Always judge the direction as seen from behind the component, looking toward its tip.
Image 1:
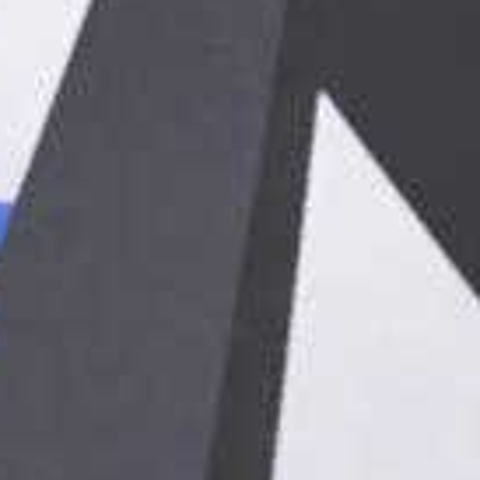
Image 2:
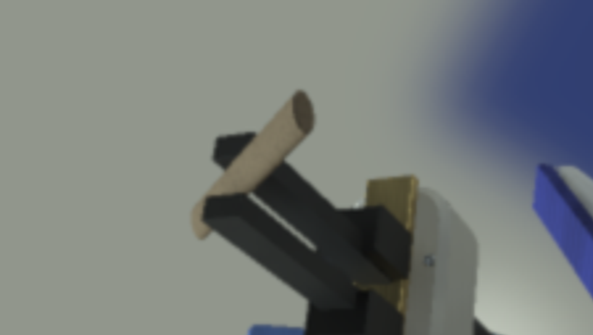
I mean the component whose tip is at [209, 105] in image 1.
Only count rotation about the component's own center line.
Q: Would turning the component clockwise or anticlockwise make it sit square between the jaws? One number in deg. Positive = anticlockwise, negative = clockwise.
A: 17
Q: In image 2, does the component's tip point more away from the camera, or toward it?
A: Toward
